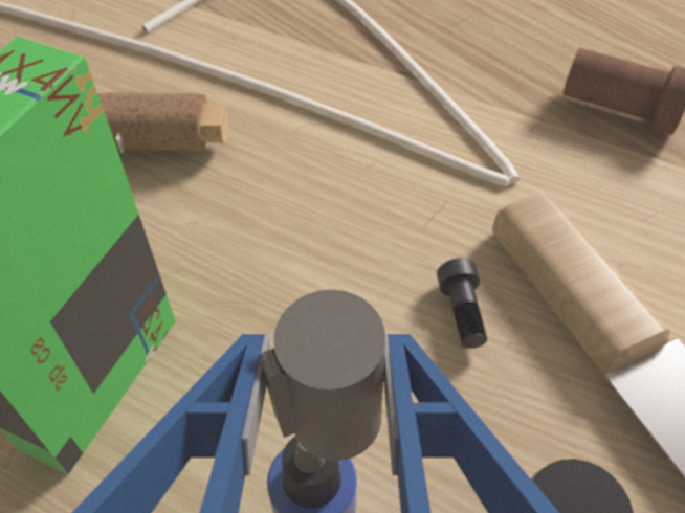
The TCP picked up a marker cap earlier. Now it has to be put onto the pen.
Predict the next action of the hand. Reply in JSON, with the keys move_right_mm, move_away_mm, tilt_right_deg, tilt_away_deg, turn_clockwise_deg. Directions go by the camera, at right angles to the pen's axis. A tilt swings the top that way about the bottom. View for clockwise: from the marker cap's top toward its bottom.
{"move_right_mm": -5.6, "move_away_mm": 1.4, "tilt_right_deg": 2, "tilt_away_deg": 3, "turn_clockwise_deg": 0}
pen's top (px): (308, 442)
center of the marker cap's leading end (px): (336, 416)
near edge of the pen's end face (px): (308, 451)
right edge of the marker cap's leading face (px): (381, 413)
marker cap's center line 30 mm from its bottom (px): (329, 339)
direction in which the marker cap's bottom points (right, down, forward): [0.02, 0.56, 0.83]
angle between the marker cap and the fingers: 55.7°
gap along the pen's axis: 13.4 mm
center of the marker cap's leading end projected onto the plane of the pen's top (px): (337, 446)
